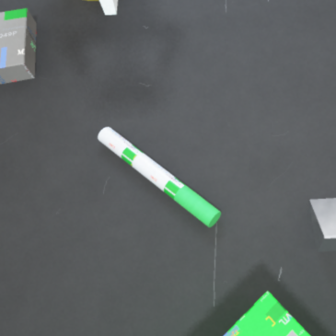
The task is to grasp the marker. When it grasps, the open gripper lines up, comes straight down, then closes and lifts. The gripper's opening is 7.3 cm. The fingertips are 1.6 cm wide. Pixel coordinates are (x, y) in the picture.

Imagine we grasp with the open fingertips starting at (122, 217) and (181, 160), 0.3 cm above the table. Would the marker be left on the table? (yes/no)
no
